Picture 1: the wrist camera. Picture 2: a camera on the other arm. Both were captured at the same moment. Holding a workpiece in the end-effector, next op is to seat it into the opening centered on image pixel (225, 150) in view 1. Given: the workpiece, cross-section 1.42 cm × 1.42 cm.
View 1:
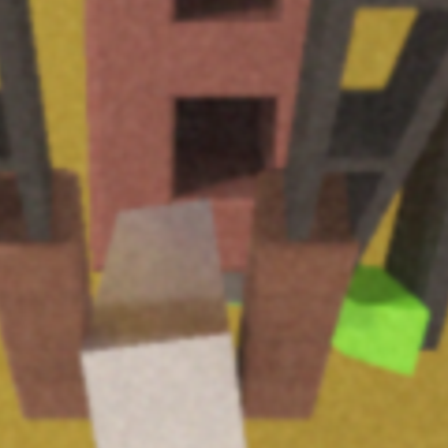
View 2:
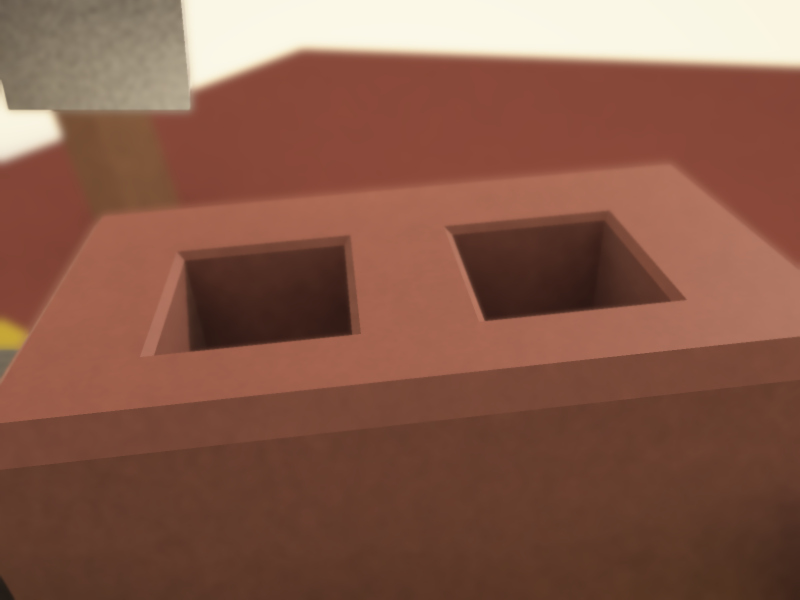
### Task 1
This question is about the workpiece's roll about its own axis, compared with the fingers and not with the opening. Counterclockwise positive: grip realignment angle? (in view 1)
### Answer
-8.0°

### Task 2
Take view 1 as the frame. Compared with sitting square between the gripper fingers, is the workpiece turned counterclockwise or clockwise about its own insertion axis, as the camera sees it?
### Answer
Counterclockwise

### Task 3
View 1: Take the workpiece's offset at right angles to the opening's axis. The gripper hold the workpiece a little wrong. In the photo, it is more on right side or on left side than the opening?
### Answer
Left side

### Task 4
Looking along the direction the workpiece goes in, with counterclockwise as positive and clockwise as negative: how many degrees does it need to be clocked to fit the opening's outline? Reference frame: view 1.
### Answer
-8.1°

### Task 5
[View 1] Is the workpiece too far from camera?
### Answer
Yes

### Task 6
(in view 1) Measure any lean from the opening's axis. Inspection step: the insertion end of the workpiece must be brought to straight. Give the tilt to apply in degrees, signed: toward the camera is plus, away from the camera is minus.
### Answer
7.1°

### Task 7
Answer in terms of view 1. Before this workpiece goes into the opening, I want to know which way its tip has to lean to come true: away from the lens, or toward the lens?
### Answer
Toward the lens

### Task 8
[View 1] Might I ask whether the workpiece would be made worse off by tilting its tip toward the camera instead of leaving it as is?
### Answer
No
